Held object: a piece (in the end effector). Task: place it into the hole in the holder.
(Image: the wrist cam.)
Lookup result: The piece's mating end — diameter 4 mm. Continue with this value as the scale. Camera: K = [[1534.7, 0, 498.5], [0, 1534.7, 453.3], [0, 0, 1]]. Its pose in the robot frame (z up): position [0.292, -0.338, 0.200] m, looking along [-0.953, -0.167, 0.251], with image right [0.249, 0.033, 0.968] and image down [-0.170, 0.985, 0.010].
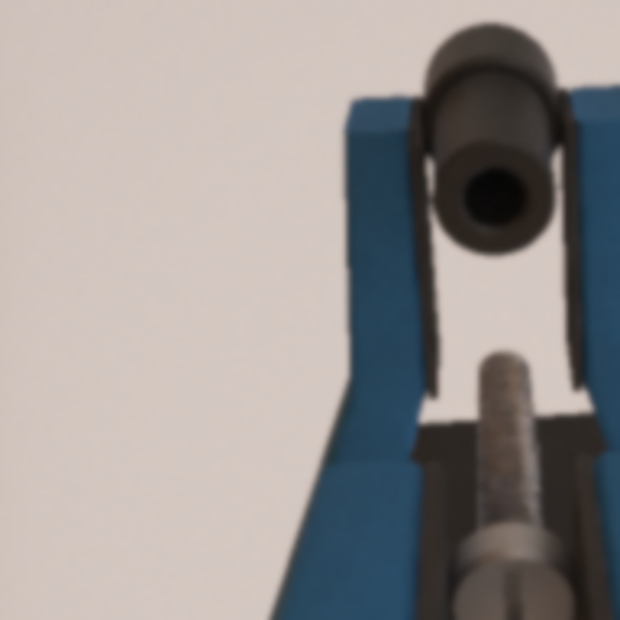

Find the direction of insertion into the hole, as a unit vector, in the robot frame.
[-0.74, -0.65, 0.19]

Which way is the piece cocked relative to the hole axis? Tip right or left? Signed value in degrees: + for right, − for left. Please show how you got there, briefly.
Tip at (504, 372)
20 mm back along its center line: (510, 524)
If it were straight, that would be at (510, 524)
The difference has a component of 0.0 px right
At about 16.32 px/mm, that's 0.0 / 16.32 = 0.0 mm
Its rear end leans asin(0.0 / 20) = 0° that way
So: 0

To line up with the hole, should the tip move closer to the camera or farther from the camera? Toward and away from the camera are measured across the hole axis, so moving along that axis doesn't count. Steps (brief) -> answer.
Tip at (504, 372), hole at (494, 200)
Gap along the axis ≈ 25.9 mm
Pushed straight in, it lands at (498, 233)
Its miss has a component of 33.7 px farther from the camera
Scale that way ≈ 10.85 px/mm
Offset = 33.7 / 10.85 = 3.1 mm
So: closer

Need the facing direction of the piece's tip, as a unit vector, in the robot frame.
[-0.74, -0.65, 0.19]

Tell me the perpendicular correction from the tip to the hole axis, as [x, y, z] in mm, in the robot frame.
[1.9, -2.4, -0.7]

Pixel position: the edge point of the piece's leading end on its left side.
(477, 373)

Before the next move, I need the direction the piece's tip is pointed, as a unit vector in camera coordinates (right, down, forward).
[-0.02, -0.51, 0.86]

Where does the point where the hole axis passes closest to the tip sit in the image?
(499, 333)
